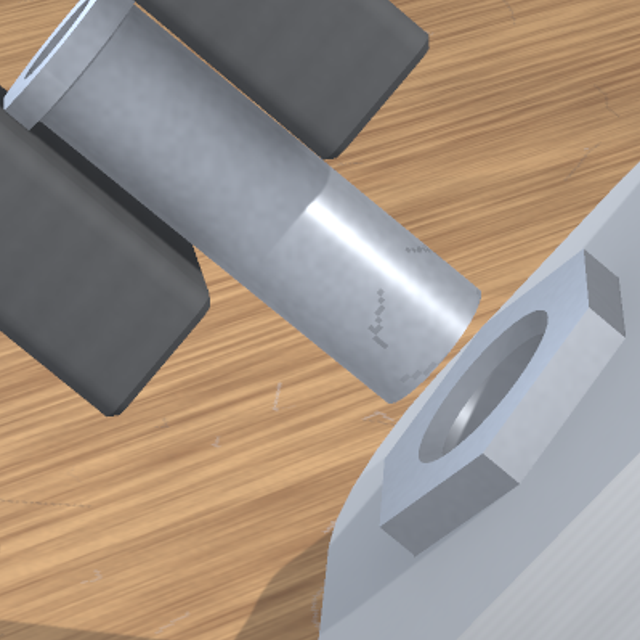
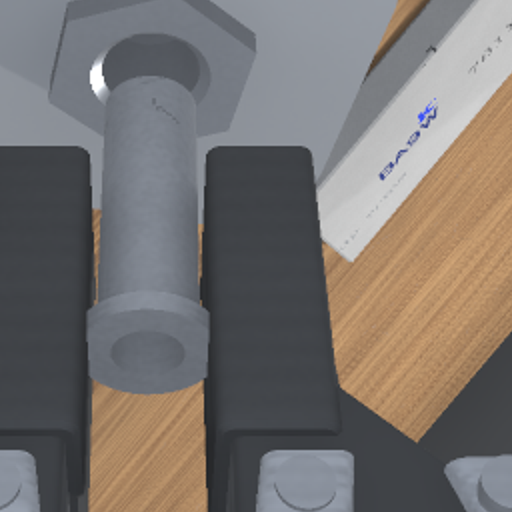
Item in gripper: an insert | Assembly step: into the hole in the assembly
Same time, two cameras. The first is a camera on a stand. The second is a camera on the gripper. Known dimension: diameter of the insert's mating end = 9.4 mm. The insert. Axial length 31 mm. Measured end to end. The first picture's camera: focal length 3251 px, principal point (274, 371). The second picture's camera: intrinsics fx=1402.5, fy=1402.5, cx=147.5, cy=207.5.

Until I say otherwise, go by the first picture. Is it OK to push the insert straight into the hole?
Yes. It's lined up and straight, so slide it straight in.
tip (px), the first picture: (433, 346)
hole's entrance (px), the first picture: (482, 386)
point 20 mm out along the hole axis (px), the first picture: (247, 191)
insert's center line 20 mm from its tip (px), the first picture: (195, 151)
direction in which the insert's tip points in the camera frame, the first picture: [0.77, 0.62, 0.19]
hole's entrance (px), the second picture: (150, 78)
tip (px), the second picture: (150, 109)
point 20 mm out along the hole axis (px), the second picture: (150, 219)
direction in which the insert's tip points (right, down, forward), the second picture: [0.01, -0.74, 0.67]
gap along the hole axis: 4 mm
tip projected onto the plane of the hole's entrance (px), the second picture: (150, 81)
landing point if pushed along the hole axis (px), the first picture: (483, 387)

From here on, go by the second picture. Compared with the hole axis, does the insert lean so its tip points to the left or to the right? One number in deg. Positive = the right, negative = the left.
0.3
